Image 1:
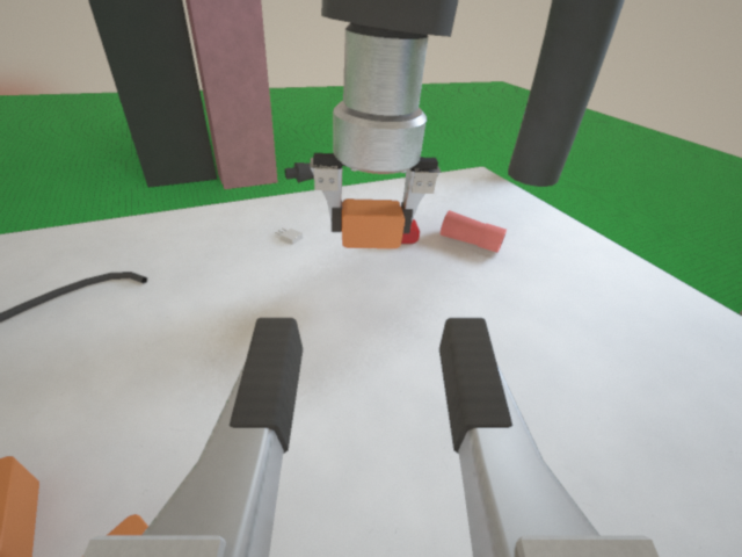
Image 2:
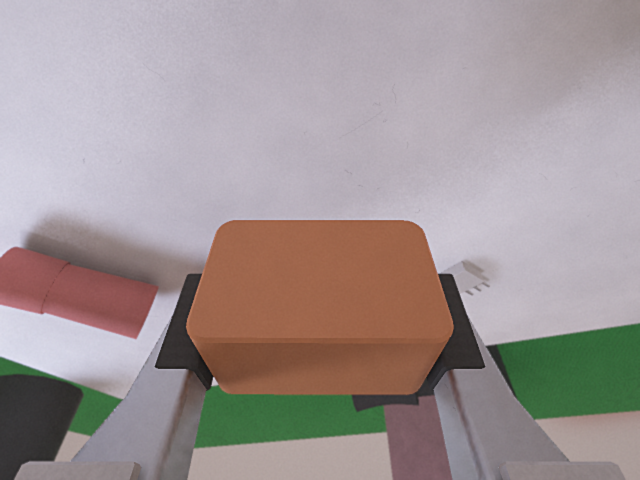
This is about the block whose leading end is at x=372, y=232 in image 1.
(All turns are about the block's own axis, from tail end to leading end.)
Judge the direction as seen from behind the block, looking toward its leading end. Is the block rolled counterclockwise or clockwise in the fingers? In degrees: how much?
0 degrees
